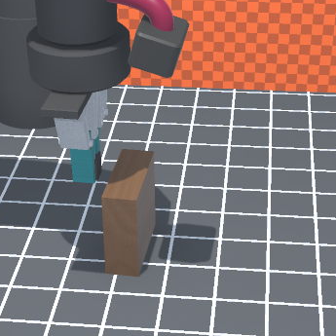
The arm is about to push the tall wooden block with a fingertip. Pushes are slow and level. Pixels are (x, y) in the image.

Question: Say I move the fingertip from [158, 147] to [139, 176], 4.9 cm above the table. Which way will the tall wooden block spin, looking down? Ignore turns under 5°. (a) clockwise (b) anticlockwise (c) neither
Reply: c
